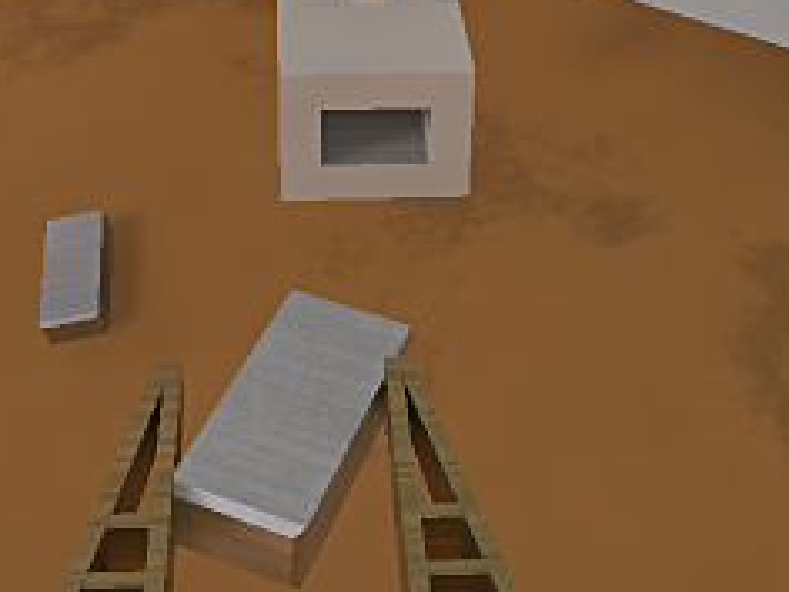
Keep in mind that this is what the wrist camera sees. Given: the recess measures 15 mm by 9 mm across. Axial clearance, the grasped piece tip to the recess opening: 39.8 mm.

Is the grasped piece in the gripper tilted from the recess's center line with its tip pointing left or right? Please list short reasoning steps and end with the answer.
Tip at x=351, y=331
30 mm back along its center line: x=243, y=519
If it were straight, that would be at x=366, y=538
The difference has a component of 122.0 px left
At about 10.29 px/mm, that's 122.0 / 10.29 = 11.9 mm
Its tail end leans asin(11.9 / 30) = 23° that way, so its tip points right
Answer: right
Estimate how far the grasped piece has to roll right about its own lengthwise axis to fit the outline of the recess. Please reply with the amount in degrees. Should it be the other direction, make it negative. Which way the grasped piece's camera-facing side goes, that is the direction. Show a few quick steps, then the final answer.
Across its tip, its midline runs from x=300, y=315 to x=402, y=347
Matched to the recess, that would run from x=300, y=318 to x=402, y=344
So it's rolled about 4° right
Answer: -4
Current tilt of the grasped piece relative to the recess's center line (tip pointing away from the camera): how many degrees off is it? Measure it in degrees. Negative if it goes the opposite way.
3
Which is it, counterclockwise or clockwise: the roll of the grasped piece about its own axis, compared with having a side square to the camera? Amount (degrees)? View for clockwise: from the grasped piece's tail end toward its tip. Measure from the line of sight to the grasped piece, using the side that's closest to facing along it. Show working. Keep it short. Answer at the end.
Across its tip, its midline runs from x=300, y=315 to x=402, y=347
Square to the camera, that would run from x=304, y=302 to x=398, y=359
So it's rolled about 18° counterclockwise
Answer: 18° counterclockwise
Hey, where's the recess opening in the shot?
x=376, y=137
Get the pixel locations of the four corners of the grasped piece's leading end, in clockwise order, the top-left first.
x=302, y=293, x=404, y=325, x=399, y=369, x=299, y=336
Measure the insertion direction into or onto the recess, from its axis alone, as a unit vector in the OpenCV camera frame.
[-0.05, -0.45, 0.89]
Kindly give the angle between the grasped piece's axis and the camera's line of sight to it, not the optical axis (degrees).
44
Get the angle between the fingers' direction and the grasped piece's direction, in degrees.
23
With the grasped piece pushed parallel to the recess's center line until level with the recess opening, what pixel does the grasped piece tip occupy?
x=336, y=137
